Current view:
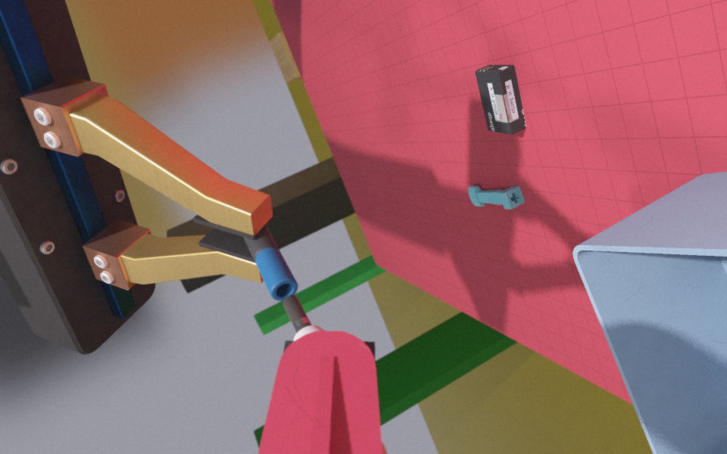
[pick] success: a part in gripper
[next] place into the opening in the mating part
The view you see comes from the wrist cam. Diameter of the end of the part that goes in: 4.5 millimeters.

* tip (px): (290, 300)
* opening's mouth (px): (284, 290)
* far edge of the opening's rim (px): (287, 296)
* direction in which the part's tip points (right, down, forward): [-0.43, -0.56, 0.71]
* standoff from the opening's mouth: 2 mm
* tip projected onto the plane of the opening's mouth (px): (287, 295)

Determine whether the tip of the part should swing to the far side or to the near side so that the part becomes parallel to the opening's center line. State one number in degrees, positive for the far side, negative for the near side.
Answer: 0

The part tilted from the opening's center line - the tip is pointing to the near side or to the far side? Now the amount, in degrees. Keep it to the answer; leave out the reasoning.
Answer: 0°

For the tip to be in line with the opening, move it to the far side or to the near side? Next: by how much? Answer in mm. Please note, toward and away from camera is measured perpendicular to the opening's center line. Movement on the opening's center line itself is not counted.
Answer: near side, 2 mm

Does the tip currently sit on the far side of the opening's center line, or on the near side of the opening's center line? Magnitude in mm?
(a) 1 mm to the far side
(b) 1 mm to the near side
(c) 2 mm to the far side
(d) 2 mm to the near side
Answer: c

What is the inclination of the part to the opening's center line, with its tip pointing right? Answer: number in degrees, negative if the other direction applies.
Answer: 0
